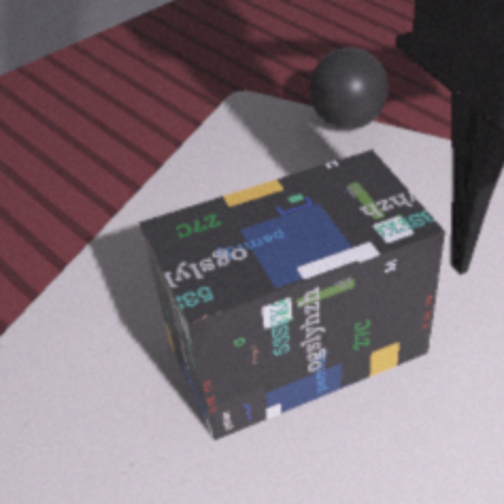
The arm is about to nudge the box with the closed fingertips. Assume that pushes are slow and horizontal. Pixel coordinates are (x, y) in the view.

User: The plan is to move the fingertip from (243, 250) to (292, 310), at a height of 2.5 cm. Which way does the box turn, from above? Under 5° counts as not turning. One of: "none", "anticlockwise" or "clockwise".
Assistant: none
